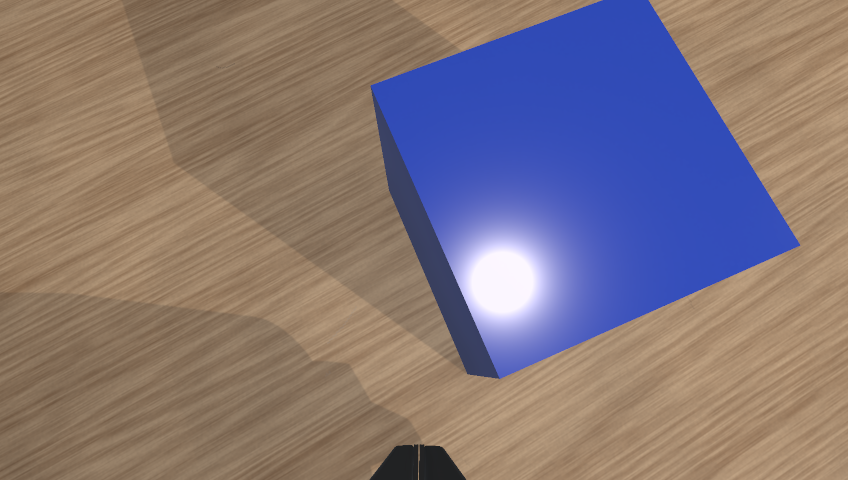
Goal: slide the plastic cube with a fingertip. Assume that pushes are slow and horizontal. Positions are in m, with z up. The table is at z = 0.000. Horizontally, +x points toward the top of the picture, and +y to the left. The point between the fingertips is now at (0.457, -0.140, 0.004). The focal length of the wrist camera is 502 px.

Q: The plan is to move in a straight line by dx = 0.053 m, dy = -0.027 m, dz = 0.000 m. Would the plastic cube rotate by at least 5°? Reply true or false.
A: true
